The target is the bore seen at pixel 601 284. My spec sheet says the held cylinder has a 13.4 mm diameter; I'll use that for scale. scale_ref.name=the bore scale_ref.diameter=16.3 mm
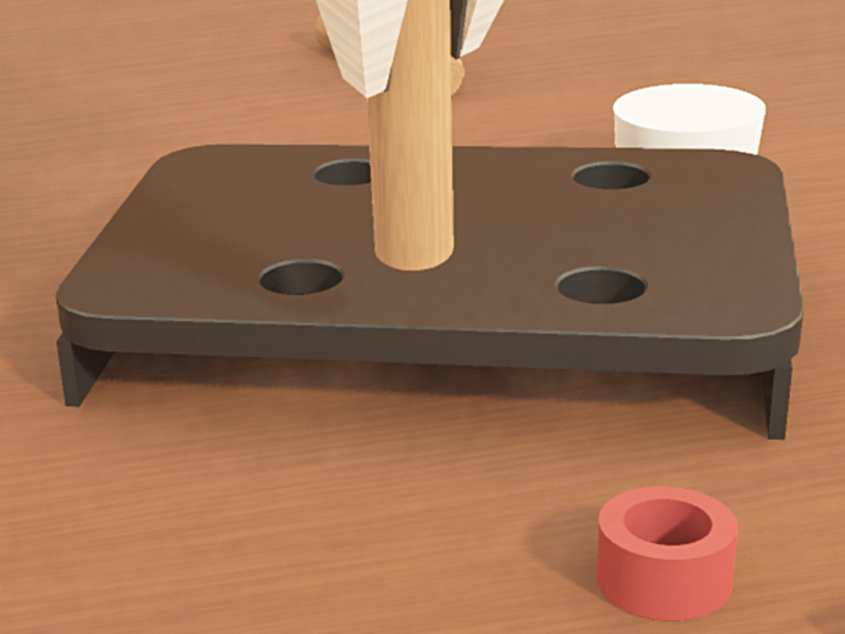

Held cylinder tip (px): (414, 250)
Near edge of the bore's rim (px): (603, 302)
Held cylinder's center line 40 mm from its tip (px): (406, 39)
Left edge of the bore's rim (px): (557, 284)
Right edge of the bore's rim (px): (645, 284)
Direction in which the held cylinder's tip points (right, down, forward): [0.09, 0.75, 0.66]
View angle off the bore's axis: 66°
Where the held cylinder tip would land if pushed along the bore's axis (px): (416, 351)
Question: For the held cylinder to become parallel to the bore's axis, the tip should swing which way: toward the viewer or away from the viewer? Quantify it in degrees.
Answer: Toward, 12°
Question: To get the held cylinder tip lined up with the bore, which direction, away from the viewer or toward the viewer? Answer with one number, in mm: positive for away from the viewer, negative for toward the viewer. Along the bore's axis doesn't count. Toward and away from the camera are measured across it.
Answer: 28.3
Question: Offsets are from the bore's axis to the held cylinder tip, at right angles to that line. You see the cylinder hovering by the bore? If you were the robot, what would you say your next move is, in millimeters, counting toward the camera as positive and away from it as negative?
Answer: -28.3 mm
